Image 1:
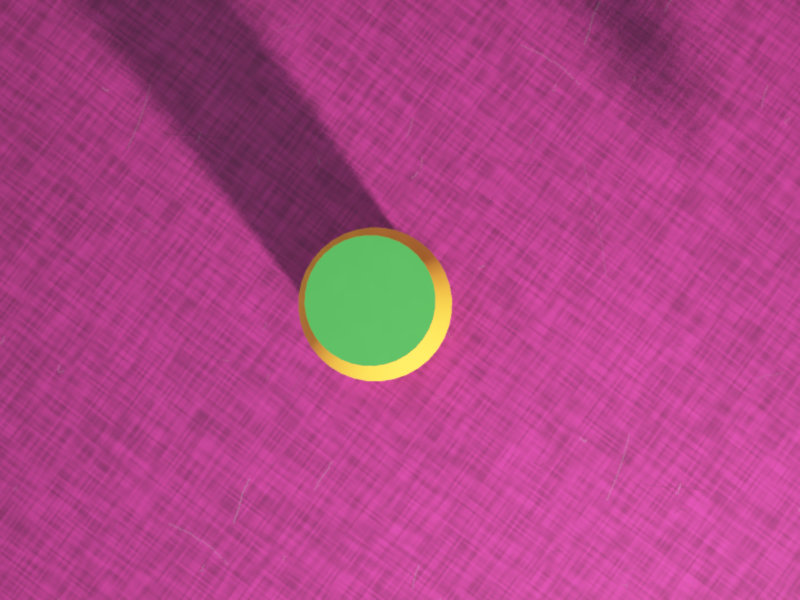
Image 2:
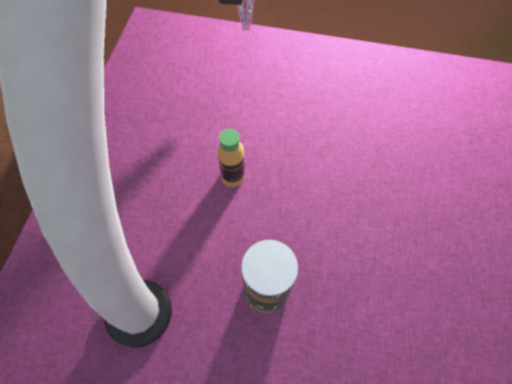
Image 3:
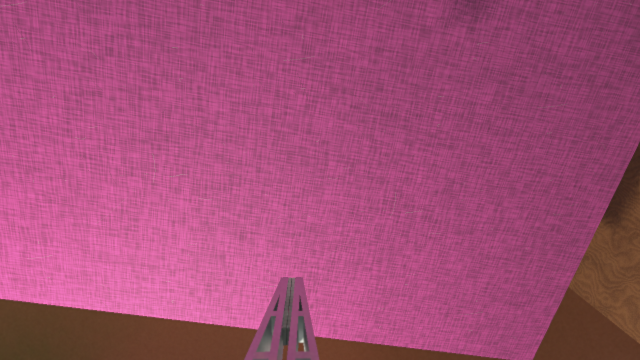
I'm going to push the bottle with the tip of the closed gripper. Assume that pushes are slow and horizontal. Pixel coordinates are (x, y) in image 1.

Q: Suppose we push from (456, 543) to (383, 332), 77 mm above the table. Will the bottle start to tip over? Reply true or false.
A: true
